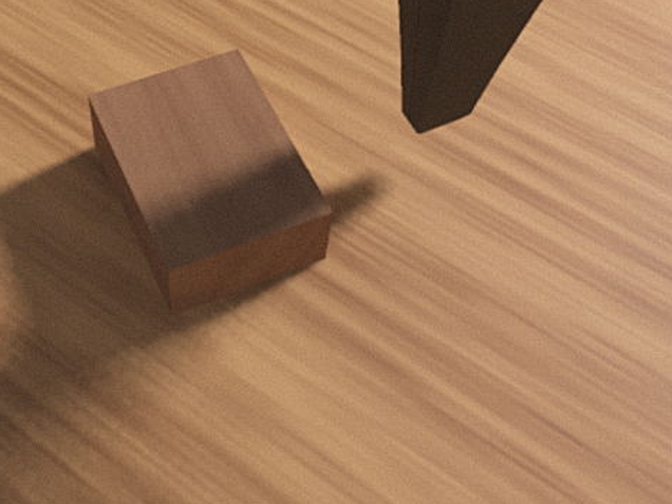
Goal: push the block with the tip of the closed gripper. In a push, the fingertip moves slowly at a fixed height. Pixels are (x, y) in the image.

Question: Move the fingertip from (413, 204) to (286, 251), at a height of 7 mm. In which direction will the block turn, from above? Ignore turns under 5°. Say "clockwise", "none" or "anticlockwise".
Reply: clockwise
